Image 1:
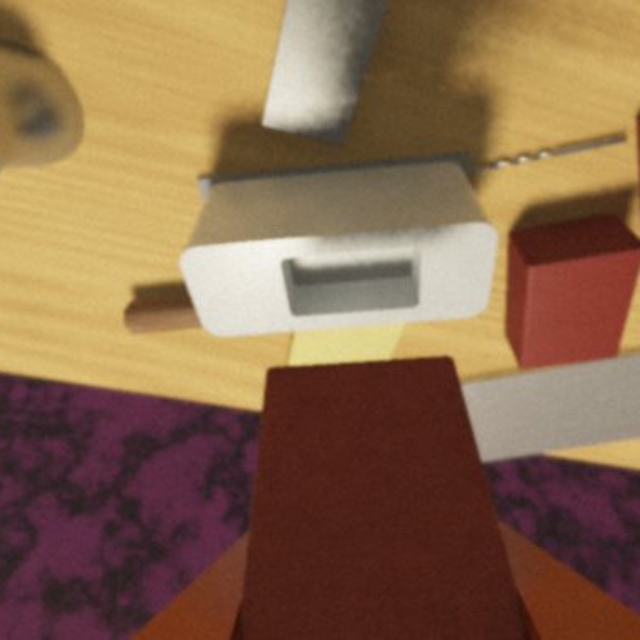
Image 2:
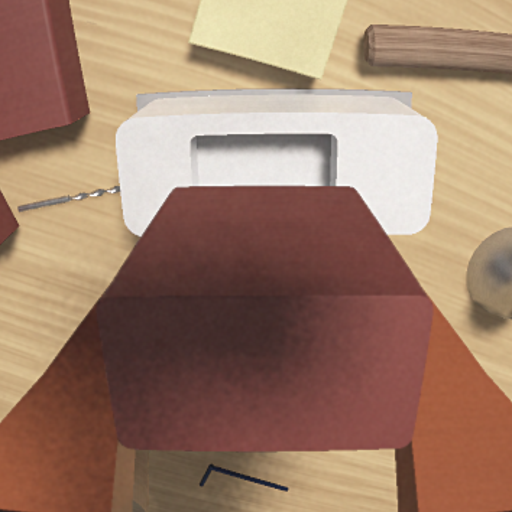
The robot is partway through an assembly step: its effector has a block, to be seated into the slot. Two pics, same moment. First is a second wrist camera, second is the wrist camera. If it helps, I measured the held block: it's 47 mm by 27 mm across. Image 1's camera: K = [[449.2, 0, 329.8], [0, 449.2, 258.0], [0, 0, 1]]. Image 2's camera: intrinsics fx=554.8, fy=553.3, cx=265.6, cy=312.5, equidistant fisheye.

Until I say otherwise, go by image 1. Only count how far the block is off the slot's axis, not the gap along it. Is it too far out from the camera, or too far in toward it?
Too far in toward the camera, 3 mm.
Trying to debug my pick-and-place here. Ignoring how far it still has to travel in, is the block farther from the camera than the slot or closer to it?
Closer
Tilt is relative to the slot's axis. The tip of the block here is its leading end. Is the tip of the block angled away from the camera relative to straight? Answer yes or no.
no
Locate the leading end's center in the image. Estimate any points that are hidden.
[360, 390]
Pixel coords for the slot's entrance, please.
[352, 284]
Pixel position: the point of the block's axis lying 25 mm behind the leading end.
[368, 488]
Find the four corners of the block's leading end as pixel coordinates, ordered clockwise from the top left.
[264, 366], [454, 354], [445, 412], [281, 421]
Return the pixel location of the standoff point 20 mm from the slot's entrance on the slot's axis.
[355, 324]
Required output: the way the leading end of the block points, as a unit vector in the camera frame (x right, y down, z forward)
[-0.02, -0.66, 0.75]
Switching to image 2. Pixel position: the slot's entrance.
[264, 175]
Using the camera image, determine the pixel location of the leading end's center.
[264, 236]
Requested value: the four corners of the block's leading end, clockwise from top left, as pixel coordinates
[169, 186], [358, 186], [352, 285], [175, 285]
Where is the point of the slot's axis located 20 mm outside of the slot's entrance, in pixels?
[264, 193]
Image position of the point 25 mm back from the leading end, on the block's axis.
[264, 273]
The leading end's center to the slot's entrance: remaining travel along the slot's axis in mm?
47 mm
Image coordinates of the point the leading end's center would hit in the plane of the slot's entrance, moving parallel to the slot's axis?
[264, 184]
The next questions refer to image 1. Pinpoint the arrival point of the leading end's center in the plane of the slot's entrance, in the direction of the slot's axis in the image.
[351, 277]
